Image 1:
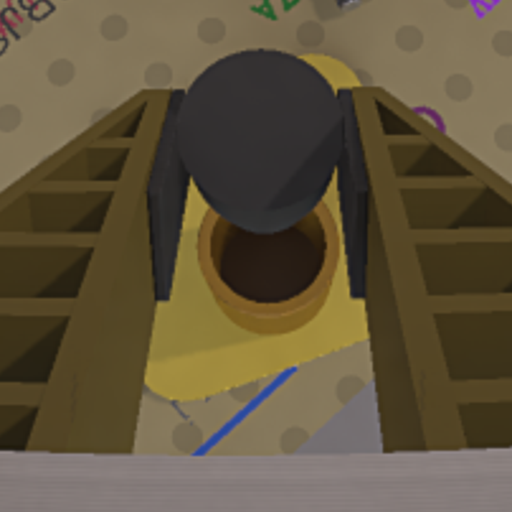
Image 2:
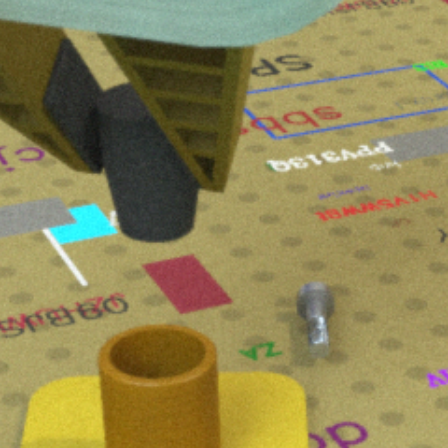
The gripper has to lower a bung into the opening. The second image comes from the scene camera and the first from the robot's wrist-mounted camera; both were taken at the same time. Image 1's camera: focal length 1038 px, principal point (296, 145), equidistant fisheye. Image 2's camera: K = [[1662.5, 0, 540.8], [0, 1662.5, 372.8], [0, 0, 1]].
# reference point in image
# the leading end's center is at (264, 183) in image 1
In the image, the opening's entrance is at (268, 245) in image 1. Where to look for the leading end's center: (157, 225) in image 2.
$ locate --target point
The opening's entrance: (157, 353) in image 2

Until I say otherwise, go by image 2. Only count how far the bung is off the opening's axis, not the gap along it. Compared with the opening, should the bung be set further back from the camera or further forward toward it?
Further forward
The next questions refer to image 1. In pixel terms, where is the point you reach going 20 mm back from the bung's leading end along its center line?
(262, 150)
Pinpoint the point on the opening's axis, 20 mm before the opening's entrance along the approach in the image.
(266, 224)
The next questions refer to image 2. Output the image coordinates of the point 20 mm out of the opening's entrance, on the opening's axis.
(152, 280)
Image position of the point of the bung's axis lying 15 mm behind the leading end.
(153, 166)
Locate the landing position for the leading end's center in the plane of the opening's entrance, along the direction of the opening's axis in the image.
(164, 343)
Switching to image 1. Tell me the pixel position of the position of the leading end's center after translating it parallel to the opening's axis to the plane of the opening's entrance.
(267, 222)
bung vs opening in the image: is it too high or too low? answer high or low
high
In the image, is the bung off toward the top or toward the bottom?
Top
